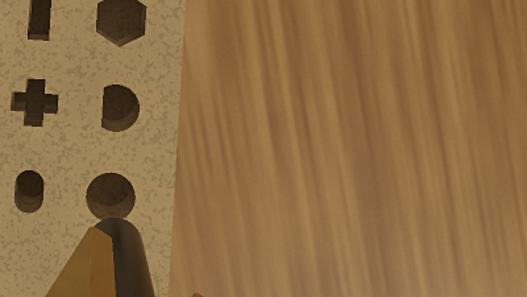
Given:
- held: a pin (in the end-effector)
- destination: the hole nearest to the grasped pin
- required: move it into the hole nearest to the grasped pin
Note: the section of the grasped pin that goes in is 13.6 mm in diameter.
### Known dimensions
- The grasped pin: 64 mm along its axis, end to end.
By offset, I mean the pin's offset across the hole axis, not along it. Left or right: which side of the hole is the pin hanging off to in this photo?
left
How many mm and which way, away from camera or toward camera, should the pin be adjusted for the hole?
0.7 mm toward the camera.
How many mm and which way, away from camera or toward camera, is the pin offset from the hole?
0.7 mm away from the camera.
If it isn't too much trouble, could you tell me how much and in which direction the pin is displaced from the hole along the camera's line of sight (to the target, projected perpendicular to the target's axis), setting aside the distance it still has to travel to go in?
0.7 mm away from the camera
